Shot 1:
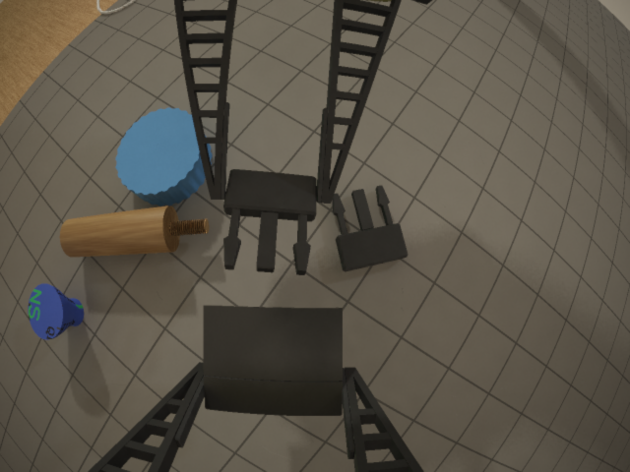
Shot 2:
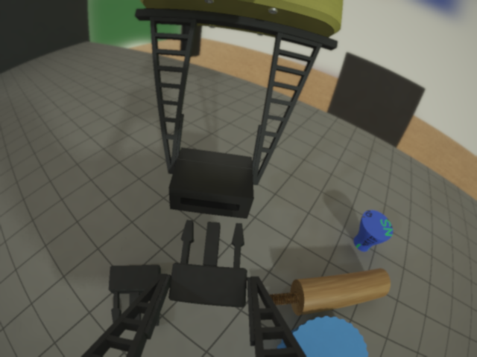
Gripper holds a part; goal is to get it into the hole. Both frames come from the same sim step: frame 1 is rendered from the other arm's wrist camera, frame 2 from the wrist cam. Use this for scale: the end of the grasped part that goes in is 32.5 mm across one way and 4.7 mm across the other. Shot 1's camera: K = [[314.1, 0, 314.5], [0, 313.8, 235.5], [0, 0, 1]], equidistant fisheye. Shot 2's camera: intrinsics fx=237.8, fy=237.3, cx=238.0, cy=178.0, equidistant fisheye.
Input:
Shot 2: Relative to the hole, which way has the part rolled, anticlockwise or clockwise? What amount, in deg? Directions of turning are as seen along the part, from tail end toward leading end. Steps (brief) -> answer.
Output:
Across its leading end, its midline runs from x=187, y=221 to x=242, y=224
Matched to the hole, that would run from x=186, y=219 to x=241, y=226
So it's rolled about 10° anticlockwise
So: anticlockwise, 10°
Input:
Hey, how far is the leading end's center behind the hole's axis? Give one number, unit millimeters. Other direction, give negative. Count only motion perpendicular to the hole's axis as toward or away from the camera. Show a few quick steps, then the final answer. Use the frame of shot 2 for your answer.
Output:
Shot 2: leading end at x=214, y=223, hole at x=209, y=204
Shot 1: leading end at x=265, y=270, hole at x=274, y=307
Let g be the gap along the axis, d the offset away from shot 2's camera, and s the offset to the right in shot 2
s ≈ 3.4 mm
In shot 2 it looks 9.6 mm out along the axis: 0.77 g + 0.64 d - 0.01 s = 9.6
In shot 1 it looks 13.2 mm out along the axis: 1.0 g + 0.01 d = 13.2
Solving: g = 13.2 mm, d = -0.8 mm
So: -0.8
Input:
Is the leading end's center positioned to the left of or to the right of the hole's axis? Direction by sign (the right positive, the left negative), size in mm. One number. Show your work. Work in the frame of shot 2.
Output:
Leading end at x=214, y=223, hole at x=209, y=204
Gap along the axis ≈ 13.2 mm
Pushed straight in, it lands at x=216, y=204
Its miss has a component of 6.1 px to the right
Scale that way ≈ 1.79 px/mm
Offset = 6.1 / 1.79 = 3.4 mm
So: 3.4
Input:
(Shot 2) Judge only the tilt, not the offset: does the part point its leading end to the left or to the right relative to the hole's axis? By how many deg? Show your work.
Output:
Leading end at x=214, y=223
30 mm back along its center line: x=208, y=280
If it were straight, that would be at x=209, y=276
The difference has a component of 0.5 px to the left
At about 2.15 px/mm, that's 0.5 / 2.15 = 0.2 mm
Its tail end leans asin(0.2 / 30) = 0° that way
So: 0°
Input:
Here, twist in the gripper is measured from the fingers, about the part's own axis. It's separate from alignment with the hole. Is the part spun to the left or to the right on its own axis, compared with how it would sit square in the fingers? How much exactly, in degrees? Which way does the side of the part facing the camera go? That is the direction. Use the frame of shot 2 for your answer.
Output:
left, 1°
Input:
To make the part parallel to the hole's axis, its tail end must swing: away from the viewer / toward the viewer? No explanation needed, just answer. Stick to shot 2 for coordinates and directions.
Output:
toward
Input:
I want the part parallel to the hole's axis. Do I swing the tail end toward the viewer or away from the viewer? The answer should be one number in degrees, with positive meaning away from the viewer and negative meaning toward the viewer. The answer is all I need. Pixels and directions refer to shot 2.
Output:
-15
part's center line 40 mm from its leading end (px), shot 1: x=272, y=180
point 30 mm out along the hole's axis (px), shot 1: x=276, y=225
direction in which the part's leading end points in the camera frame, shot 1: [0.00, 0.88, -0.47]
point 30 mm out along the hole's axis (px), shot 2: x=204, y=251
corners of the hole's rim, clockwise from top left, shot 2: x=180, y=197, x=240, y=204, x=238, y=211, x=180, y=203
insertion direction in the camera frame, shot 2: [0.01, -0.69, 0.73]
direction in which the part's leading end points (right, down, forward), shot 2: [0.05, -0.85, 0.52]
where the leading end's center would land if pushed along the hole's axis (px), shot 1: x=264, y=307
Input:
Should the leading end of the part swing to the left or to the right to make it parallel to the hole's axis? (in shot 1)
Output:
right
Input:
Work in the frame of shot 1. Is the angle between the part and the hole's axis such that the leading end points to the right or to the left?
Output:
left
